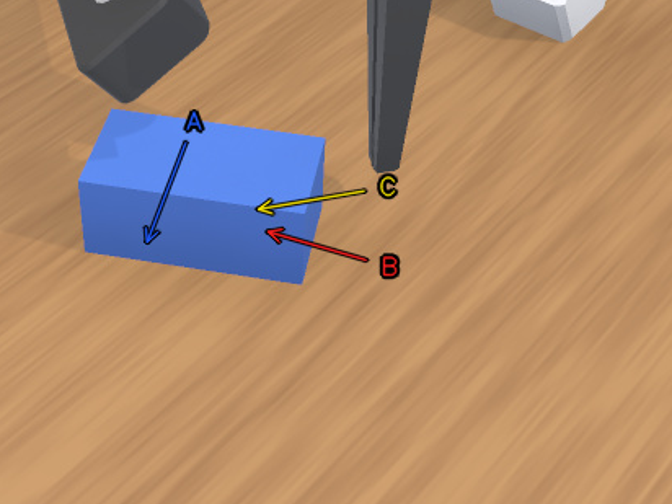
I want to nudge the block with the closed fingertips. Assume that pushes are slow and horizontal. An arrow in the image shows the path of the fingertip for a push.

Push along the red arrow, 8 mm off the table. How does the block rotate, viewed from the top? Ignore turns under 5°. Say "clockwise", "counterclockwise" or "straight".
straight
